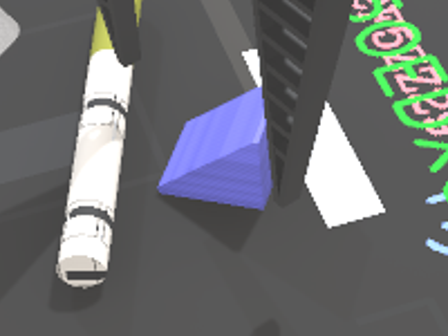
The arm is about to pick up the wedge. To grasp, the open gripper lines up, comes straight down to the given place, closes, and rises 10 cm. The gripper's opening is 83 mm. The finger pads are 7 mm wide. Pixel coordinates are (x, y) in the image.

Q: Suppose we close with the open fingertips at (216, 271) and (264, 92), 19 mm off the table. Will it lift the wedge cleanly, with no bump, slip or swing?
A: Yes
